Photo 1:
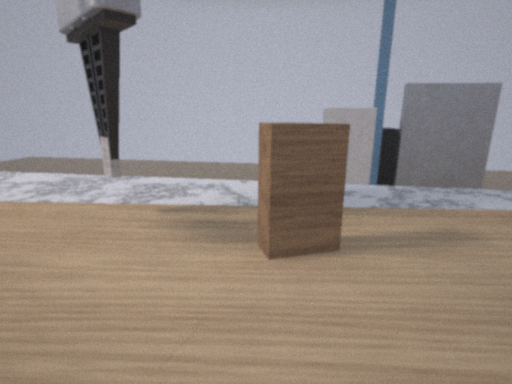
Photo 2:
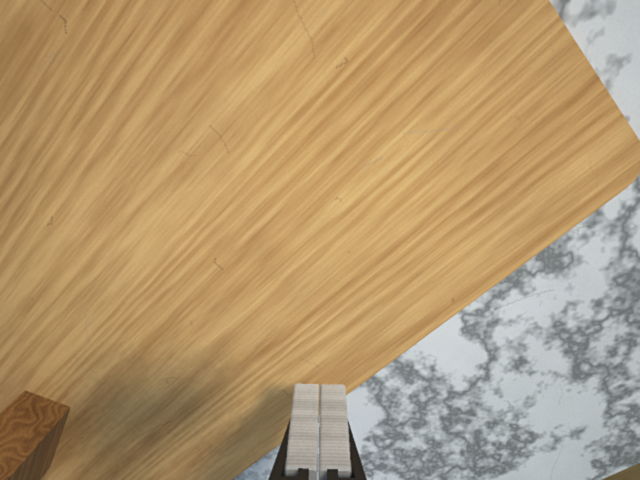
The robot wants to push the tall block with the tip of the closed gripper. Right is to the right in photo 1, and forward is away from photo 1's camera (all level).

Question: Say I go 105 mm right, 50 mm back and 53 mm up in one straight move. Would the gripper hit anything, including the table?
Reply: No.
